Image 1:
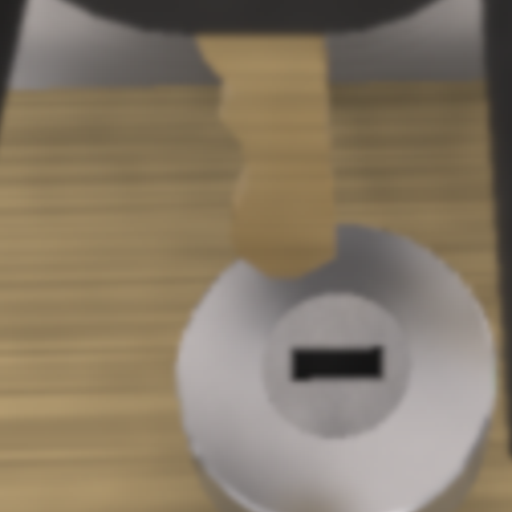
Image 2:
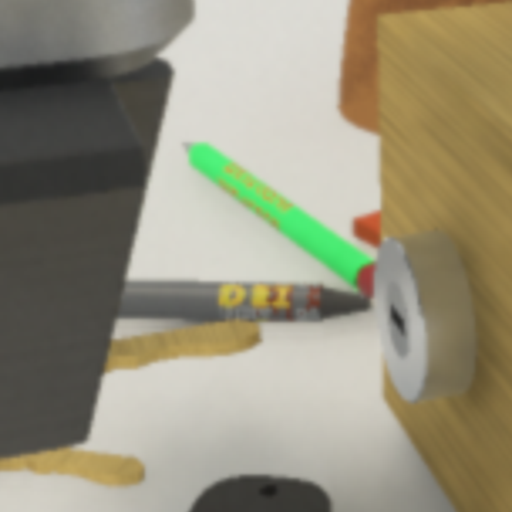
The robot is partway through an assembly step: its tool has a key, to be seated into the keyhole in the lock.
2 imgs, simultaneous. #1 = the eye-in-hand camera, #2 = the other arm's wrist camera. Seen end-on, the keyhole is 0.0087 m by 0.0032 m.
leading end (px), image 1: [283, 262]
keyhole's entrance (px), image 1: [336, 363]
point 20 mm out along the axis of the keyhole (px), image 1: [330, 259]
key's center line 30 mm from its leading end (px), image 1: [257, 24]
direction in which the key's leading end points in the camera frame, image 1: [0.00, 0.67, 0.74]
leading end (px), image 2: [260, 333]
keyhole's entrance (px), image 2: [397, 319]
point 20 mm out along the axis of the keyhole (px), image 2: [290, 337]
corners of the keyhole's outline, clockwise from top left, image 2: [390, 301], [405, 321], [405, 338], [390, 317]
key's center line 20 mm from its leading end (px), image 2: [144, 352]
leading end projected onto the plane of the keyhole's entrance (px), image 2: [403, 309]
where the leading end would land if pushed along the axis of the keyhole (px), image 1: [299, 401]
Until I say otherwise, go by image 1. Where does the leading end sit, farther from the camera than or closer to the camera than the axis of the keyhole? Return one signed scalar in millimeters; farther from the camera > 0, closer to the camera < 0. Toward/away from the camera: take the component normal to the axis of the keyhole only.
-3.2
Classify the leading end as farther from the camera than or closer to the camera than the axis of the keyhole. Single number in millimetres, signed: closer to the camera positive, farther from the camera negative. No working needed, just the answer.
3.2
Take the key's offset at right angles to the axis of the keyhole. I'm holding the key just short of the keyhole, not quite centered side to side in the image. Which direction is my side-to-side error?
Leftward.
